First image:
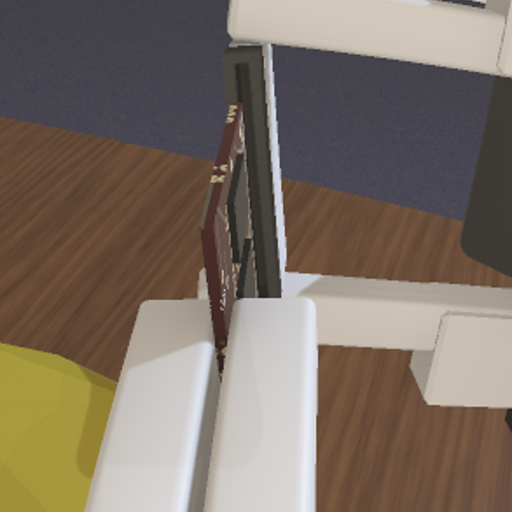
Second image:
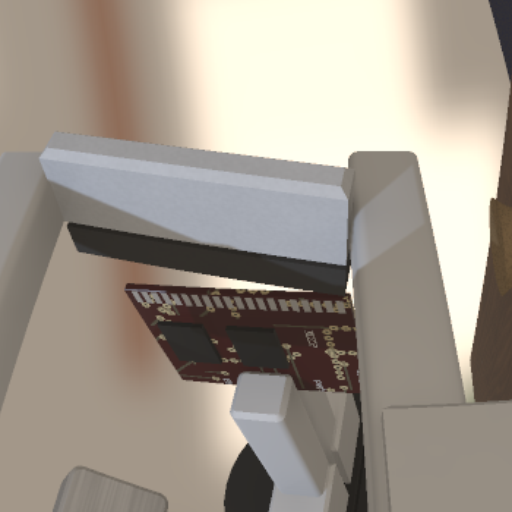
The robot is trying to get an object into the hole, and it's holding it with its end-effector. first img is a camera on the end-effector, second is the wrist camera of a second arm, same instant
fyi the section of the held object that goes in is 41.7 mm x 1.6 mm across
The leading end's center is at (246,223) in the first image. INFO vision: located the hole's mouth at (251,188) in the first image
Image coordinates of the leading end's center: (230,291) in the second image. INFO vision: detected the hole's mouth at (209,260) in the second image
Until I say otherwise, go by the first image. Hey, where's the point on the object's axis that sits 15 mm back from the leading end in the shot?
(238,277)

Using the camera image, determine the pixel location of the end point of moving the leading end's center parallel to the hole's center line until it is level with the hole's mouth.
(251,203)

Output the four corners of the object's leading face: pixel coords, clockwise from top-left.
(231,103), (242,103), (260,325), (251,325)

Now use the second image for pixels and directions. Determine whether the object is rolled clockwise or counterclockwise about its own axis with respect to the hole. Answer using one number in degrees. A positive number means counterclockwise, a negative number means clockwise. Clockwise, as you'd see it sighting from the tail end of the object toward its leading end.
-2

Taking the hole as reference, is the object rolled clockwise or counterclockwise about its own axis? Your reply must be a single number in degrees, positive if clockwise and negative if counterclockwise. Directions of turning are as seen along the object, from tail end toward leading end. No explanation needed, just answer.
2

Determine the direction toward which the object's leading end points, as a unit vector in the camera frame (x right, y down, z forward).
[-0.19, -0.71, -0.68]

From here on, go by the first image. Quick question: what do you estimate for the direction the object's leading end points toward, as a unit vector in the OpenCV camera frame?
[-0.01, -0.60, 0.80]

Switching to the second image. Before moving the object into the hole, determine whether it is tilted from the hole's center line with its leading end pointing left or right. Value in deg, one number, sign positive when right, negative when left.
-8

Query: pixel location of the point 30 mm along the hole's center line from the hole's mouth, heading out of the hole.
(228,349)

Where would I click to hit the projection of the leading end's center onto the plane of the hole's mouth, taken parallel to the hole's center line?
(225,261)

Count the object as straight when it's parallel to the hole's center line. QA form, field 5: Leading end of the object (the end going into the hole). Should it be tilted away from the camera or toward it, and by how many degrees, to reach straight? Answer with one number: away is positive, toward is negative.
-4°

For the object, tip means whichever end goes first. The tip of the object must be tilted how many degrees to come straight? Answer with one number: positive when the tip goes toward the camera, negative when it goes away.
+4°

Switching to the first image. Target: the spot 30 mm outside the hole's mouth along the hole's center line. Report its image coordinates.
(230,263)

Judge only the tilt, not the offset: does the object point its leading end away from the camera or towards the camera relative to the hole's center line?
Towards

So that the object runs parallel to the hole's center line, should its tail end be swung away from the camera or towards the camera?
Towards

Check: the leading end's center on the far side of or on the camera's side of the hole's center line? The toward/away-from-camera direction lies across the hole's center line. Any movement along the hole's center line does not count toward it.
Far side

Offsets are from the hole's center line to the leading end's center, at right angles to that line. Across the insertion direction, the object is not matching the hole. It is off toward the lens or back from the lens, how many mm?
Back from the lens, 3 mm.
